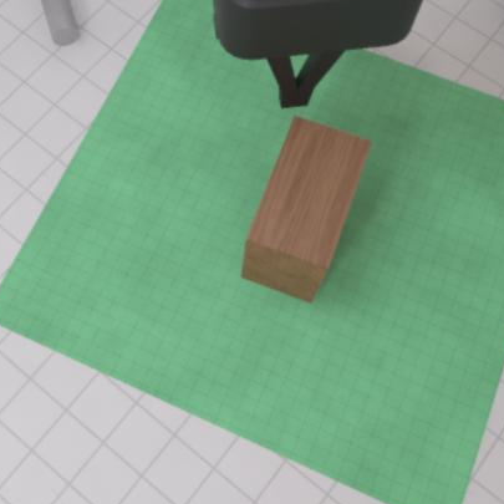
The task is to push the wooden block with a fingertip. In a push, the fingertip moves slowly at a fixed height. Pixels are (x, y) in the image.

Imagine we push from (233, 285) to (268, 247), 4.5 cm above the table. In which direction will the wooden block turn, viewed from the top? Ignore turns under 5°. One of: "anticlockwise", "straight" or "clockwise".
straight
